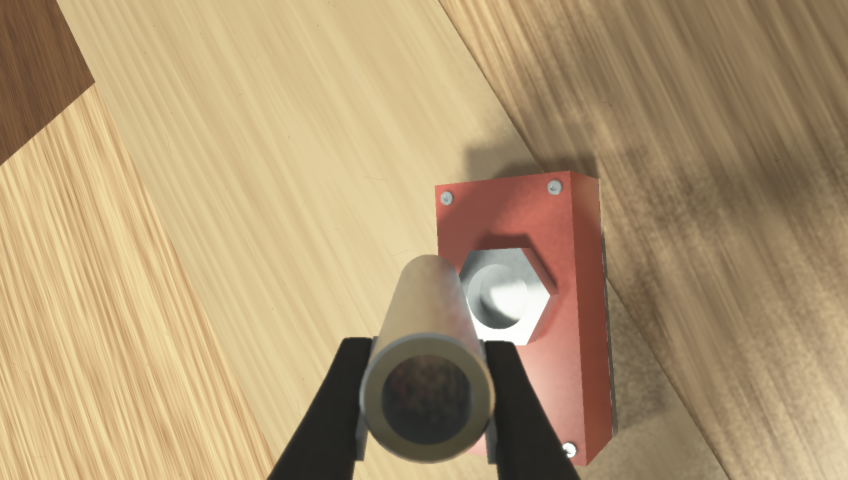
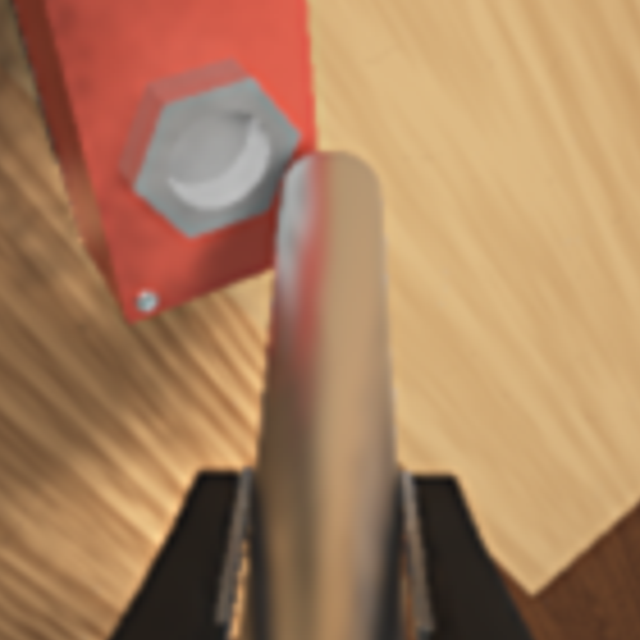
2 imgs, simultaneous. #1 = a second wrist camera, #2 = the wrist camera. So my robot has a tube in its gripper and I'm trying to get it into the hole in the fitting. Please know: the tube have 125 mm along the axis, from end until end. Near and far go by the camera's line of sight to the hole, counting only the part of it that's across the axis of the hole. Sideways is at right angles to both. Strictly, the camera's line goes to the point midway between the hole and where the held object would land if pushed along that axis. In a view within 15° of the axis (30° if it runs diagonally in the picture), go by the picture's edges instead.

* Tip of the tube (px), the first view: (429, 284)
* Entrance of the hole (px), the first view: (497, 296)
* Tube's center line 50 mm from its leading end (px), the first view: (428, 311)
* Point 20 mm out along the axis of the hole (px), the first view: (473, 301)
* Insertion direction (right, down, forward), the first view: [0.48, 0.00, 0.87]
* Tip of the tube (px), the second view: (332, 195)
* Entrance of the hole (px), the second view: (219, 161)
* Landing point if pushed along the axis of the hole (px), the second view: (297, 158)
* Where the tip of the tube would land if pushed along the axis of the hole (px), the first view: (451, 282)

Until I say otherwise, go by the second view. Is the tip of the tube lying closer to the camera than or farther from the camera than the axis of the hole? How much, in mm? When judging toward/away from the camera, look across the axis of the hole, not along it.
Farther, 14 mm

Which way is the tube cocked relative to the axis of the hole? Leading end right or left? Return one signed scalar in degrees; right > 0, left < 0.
21

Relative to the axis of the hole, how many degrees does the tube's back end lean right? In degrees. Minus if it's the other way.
-21

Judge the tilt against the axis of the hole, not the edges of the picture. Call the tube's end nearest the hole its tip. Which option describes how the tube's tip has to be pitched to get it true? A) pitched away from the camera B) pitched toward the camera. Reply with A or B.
B
